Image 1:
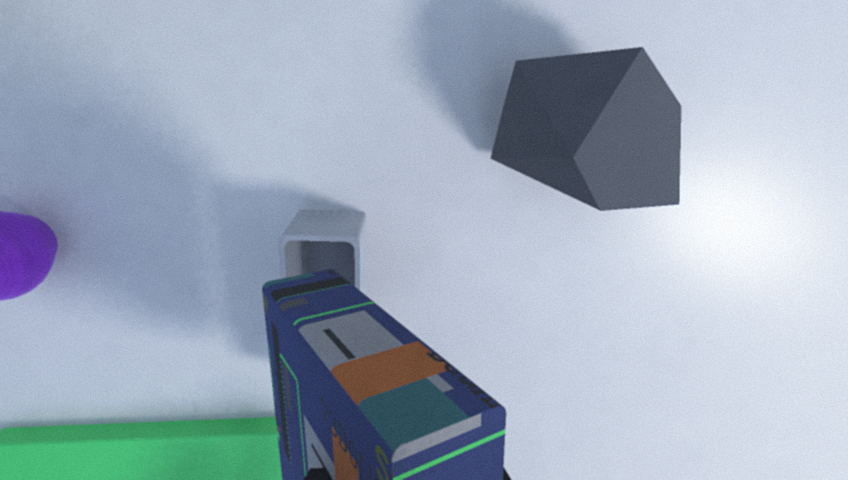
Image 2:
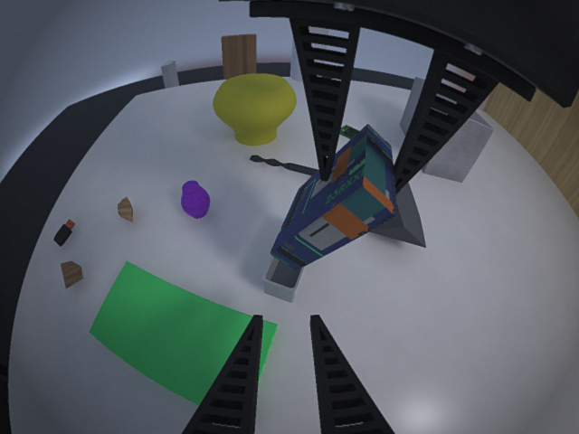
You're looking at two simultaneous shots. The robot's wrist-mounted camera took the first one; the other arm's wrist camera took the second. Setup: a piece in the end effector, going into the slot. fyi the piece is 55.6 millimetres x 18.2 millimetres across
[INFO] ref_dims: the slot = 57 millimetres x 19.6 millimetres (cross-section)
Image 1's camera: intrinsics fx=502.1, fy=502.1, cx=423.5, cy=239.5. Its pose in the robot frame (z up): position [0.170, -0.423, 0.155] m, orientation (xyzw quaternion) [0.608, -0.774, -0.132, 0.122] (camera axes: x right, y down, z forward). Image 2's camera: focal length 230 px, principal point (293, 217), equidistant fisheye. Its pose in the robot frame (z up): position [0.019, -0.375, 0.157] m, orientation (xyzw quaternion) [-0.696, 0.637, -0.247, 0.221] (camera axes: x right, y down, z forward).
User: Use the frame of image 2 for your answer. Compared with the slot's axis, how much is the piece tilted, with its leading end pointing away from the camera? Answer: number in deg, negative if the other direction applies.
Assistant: 2
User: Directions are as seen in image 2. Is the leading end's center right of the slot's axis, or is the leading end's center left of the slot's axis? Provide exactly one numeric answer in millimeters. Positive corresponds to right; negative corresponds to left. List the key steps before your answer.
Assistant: Leading end at (298, 224), slot at (294, 247)
Gap along the axis ≈ 24.7 mm
Pushed straight in, it lands at (295, 246)
Its miss has a component of 1.3 px right
Scale that way ≈ 1.48 px/mm
Offset = 1.3 / 1.48 = 0.9 mm
Answer: 0.9
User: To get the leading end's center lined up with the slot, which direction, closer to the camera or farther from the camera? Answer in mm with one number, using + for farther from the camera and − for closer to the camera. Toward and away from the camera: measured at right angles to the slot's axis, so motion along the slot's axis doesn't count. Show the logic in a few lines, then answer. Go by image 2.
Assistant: Image 2: leading end at (298, 224), slot at (294, 247)
Image 1: leading end at (308, 378), slot at (322, 330)
Let g be the gap along the axis, d the offset away from image 2's camera, and s the offset to the right in image 2
s ≈ 0.9 mm
In image 2 it looks 13.6 mm out along the axis: 0.52 g + 0.85 d = 13.6
In image 1 it looks 12.1 mm out along the axis: 0.53 g - 0.74 d - 0.42 s = 12.1
Solving: g = 24.7 mm, d = 0.9 mm
Answer: -0.9
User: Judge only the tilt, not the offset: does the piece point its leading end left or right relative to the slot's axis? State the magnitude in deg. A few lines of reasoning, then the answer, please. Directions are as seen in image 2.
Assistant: Leading end at (298, 224)
50 mm back along its center line: (359, 177)
If it were straight, that would be at (307, 155)
The difference has a component of 55.4 px right
At about 2.24 px/mm, that's 55.4 / 2.24 = 24.7 mm
Its back end leans asin(24.7 / 50) = 30° that way, so its leading end points left
Answer: 30° left
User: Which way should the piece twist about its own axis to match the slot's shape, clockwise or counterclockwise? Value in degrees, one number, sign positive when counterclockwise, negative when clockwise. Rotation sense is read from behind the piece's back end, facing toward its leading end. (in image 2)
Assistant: -1
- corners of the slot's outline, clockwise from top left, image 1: (283, 240), (354, 241), (356, 409), (294, 408)
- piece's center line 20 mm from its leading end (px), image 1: (339, 422)
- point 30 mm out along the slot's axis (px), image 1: (302, 395)
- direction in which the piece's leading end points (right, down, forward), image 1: [-0.52, -0.25, 0.82]
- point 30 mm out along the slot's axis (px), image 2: (297, 220)
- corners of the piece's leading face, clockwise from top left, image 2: (299, 187), (319, 203), (297, 271), (269, 254)
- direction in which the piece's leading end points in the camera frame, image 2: [-0.54, 0.45, 0.71]
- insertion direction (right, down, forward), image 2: [-0.06, 0.62, 0.78]
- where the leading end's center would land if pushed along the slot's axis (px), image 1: (324, 327)
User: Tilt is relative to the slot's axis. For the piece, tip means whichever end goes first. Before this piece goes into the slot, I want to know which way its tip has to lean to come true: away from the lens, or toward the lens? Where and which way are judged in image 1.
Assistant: Toward the lens
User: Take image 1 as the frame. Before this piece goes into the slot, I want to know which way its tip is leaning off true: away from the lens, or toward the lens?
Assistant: Away from the lens
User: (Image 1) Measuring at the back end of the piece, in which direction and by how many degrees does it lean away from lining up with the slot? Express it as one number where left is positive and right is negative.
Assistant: -27°
